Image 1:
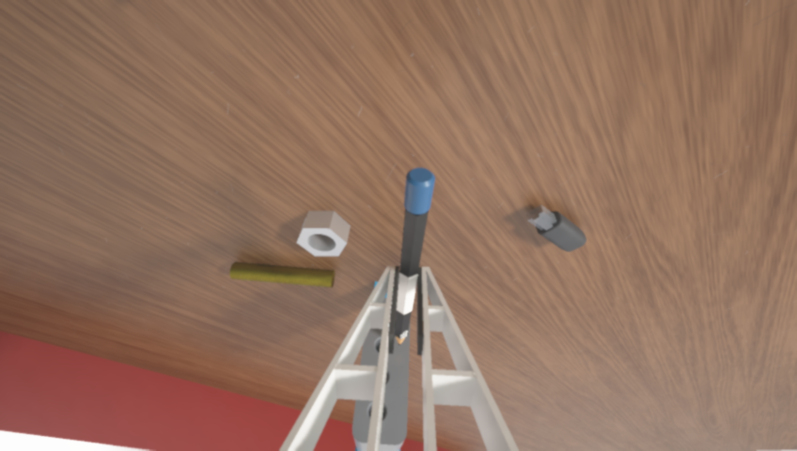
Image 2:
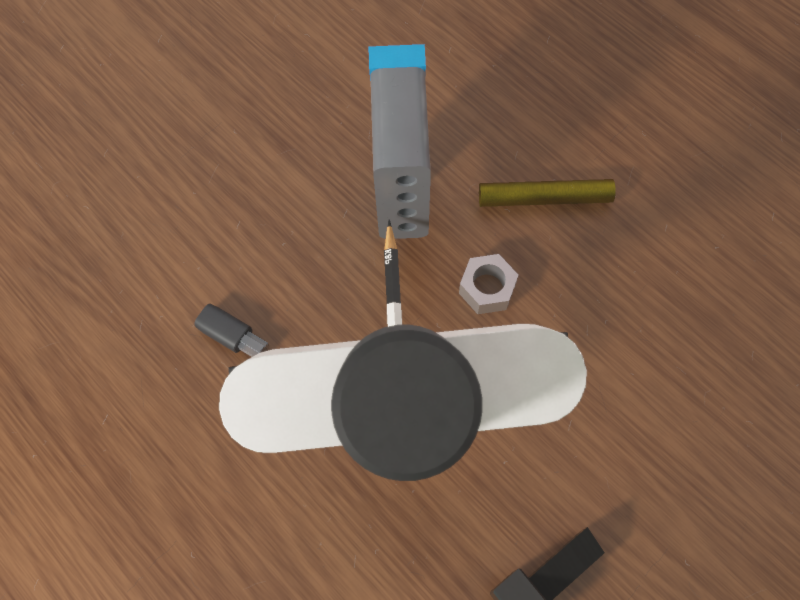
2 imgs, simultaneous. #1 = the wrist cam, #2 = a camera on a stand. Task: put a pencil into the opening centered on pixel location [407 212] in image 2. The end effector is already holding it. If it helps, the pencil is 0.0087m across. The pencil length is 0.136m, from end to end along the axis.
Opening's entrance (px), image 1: [382, 345]
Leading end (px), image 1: [399, 344]
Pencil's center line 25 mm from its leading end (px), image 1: [401, 327]
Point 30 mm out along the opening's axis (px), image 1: [384, 325]
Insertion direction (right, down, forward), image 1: [-0.06, 0.65, 0.75]
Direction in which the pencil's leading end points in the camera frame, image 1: [-0.05, 0.66, 0.75]
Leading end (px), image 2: [389, 219]
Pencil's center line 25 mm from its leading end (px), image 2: [391, 260]
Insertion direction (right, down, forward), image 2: [-0.04, -0.93, 0.36]
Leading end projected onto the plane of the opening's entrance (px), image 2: [388, 213]
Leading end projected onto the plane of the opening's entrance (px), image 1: [398, 346]
